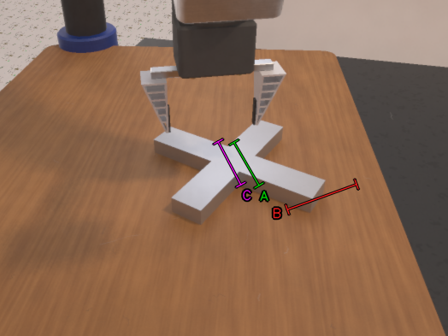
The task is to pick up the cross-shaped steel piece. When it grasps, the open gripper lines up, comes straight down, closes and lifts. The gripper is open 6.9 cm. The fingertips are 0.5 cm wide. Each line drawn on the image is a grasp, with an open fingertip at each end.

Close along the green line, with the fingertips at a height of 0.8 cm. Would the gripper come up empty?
Yes
